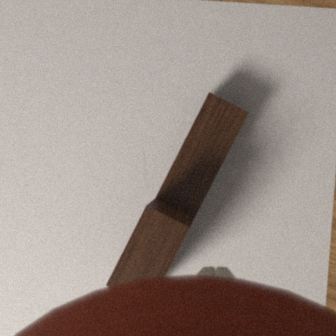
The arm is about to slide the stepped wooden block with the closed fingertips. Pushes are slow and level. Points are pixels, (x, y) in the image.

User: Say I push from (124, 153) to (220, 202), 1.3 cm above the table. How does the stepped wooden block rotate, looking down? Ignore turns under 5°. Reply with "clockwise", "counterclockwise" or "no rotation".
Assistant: clockwise
